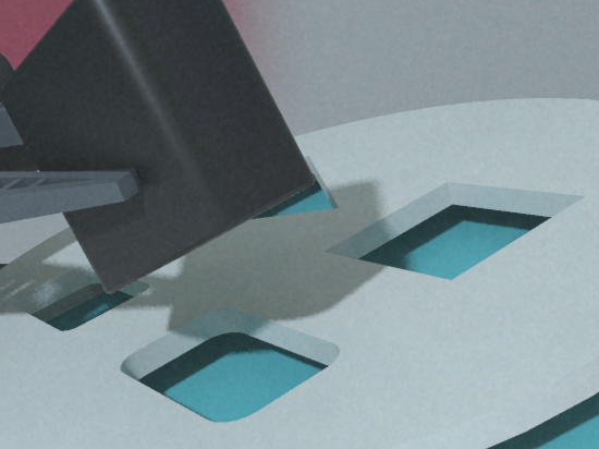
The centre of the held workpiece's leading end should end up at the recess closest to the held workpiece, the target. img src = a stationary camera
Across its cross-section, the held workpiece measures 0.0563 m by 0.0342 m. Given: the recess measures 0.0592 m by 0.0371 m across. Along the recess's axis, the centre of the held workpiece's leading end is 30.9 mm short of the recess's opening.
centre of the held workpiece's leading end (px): [206, 242]
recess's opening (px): [223, 358]
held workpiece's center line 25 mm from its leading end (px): [156, 146]
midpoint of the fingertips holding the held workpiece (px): [195, 138]
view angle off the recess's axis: 65°
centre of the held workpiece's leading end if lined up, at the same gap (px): [184, 247]
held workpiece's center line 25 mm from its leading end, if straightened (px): [172, 141]
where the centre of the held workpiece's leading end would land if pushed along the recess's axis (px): [244, 354]

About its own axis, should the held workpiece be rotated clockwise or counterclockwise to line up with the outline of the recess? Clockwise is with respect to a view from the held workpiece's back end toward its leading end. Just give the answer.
clockwise

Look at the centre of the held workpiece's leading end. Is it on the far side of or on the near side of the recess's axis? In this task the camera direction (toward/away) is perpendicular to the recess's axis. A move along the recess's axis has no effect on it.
near side

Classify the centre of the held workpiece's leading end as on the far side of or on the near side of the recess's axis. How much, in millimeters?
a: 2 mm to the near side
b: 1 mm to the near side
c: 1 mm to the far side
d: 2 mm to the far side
a

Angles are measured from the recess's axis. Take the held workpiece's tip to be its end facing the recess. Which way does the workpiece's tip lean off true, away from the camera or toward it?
Toward

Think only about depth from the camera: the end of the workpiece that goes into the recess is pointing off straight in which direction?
Toward the camera

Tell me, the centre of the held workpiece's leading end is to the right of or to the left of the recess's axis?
right

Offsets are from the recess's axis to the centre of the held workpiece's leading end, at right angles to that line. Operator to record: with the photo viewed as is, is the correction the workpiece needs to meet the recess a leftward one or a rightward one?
Leftward
